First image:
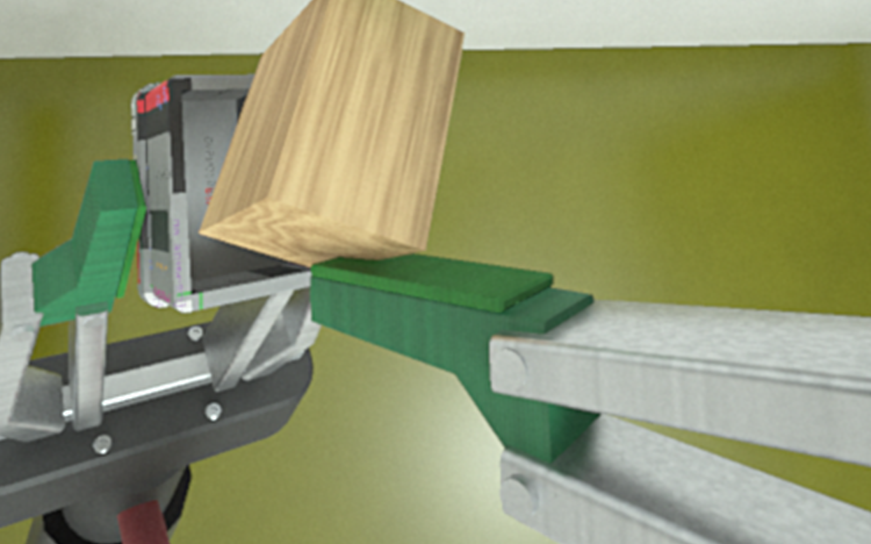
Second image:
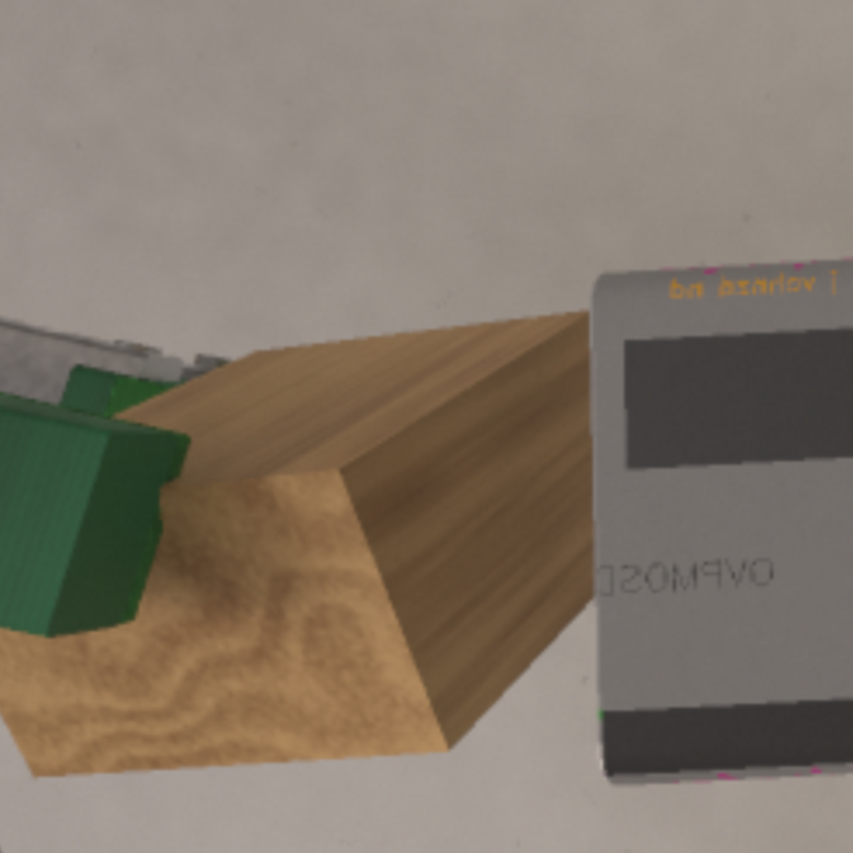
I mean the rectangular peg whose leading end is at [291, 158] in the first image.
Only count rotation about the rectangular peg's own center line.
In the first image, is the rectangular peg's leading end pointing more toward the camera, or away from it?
Away
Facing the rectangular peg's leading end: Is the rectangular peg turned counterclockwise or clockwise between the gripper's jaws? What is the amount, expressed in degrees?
Counterclockwise, 24°
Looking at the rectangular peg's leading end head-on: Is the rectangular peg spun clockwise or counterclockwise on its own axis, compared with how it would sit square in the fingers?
Counterclockwise
